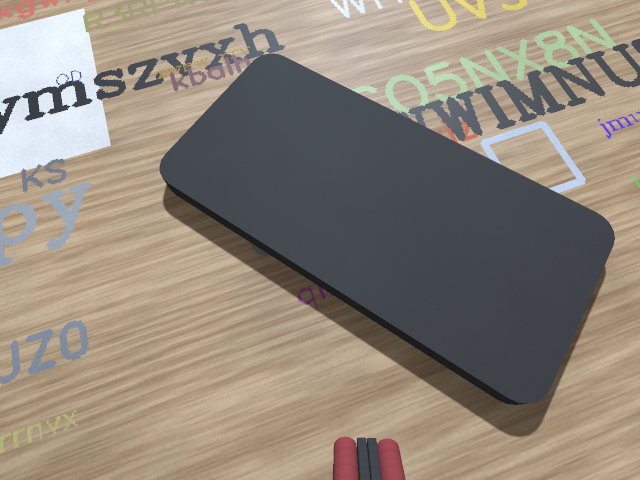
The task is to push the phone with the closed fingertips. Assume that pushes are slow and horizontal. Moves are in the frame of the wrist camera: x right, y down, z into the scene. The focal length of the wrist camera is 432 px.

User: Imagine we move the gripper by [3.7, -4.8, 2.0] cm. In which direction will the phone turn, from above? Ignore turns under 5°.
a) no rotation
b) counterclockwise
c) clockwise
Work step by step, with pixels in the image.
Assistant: The push goes from [365, 458] to [474, 276].
In the image, it goes mostly up.
The center of mass is at [374, 203].
The push's line passes right of the center of mass.
Pushing up, right of the center of mass, turns it counterclockwise.
Answer: b
